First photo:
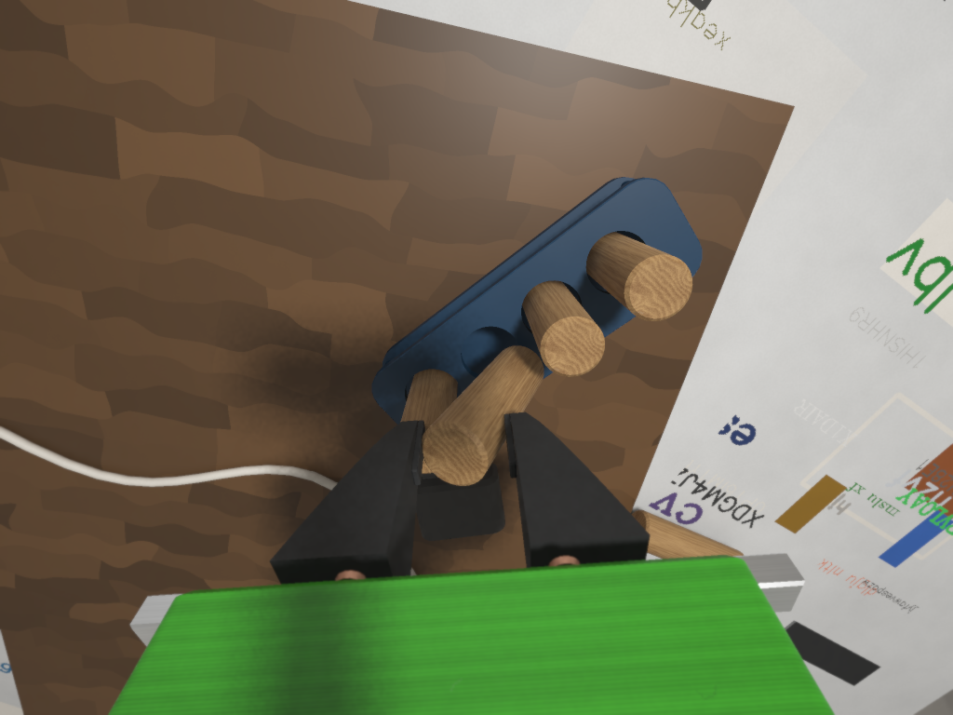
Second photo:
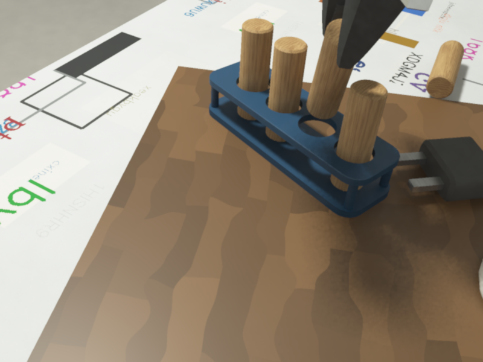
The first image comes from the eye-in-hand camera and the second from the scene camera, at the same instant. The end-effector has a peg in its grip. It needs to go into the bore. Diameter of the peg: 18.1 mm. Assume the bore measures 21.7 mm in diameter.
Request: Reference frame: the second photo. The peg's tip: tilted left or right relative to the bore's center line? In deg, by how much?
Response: left, 4 degrees
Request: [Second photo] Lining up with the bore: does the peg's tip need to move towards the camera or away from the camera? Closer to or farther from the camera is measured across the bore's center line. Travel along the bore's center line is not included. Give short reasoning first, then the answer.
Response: The second photo: tip at (322, 106), bore at (317, 125)
The first photo: tip at (520, 368), bore at (490, 354)
Let g be the gap along the axis, d the offset away from the second photo's camera, and s the offset to the right in the second photo
s ≈ 0.8 mm
In the second photo it looks 10.7 mm out along the axis: 0.82 g + 0.57 d = 10.7
In the first photo it looks 10.2 mm across the axis (right is positive): 0.94 d - 0.33 s = 10.2
Solving: g = 5.3 mm, d = 11.1 mm
=> towards
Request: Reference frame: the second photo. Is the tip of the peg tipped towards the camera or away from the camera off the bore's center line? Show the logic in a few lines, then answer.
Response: If it were straight, the peg would be seen about 57° from end-on
It's seen about 36° from end-on
Its tail end leans 57 - 36 = 21° towards the camera, so its tip points away from the camera
=> away
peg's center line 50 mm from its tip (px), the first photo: (467, 436)
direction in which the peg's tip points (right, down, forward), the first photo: [0.36, -0.34, 0.87]
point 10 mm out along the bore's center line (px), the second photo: (320, 110)
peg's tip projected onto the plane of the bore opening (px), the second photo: (320, 114)
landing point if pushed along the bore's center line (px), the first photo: (518, 362)
